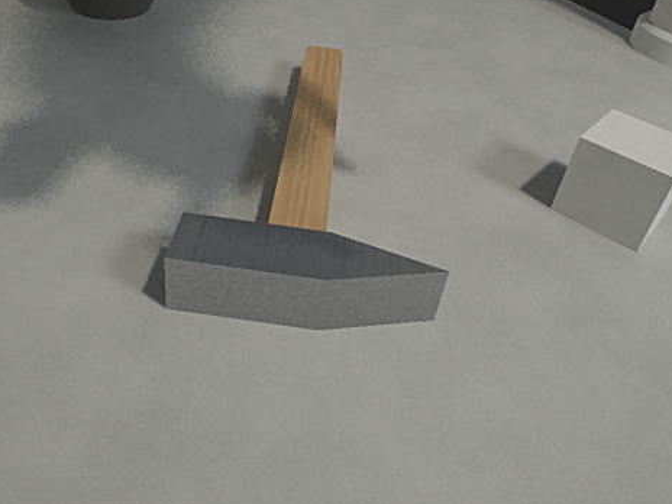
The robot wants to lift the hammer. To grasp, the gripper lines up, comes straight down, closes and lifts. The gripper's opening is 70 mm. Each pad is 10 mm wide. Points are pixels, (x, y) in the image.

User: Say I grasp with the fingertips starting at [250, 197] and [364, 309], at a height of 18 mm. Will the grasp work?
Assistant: Yes
